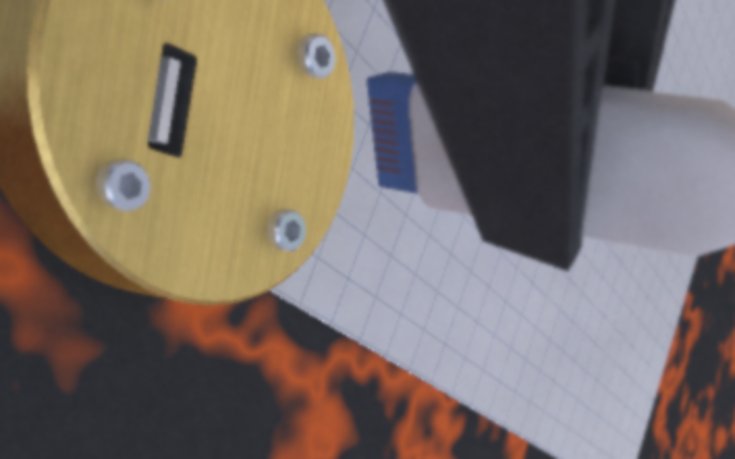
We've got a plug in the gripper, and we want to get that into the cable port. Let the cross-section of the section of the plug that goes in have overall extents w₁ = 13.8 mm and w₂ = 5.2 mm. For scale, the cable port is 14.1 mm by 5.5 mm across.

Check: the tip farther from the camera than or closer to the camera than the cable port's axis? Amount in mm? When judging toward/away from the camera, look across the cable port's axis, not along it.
Farther, 7.2 mm
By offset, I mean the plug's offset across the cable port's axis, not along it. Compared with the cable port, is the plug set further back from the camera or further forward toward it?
Further back
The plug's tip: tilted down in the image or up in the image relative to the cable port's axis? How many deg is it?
Up, 3°
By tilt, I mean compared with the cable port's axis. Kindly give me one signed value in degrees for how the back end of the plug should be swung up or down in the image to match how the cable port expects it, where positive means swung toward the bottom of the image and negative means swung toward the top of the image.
-3°
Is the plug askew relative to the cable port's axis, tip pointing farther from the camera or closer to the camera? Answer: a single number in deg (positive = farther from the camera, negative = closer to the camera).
-2
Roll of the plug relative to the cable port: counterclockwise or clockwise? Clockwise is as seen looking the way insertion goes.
Counterclockwise
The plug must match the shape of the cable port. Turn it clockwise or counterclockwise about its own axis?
Clockwise
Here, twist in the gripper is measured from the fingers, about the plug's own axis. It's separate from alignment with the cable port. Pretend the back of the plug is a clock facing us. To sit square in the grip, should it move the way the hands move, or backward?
It should move backward, 27°.
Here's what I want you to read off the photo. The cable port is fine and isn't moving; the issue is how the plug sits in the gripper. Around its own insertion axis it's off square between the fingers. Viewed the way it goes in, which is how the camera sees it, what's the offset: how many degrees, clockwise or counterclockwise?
27 degrees clockwise
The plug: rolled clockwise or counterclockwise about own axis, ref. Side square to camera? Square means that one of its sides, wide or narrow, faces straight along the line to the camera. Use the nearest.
Counterclockwise
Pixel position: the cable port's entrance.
(172, 101)
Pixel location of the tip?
(383, 130)
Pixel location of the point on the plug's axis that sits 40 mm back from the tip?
(672, 174)
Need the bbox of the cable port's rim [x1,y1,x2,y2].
[146, 40, 198, 159]
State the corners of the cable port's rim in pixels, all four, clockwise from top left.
(163, 40), (198, 56), (181, 159), (146, 147)
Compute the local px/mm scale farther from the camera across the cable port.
6.5
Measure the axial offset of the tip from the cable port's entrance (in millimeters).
29.7 mm
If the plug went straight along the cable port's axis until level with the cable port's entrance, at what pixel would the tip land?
(216, 113)
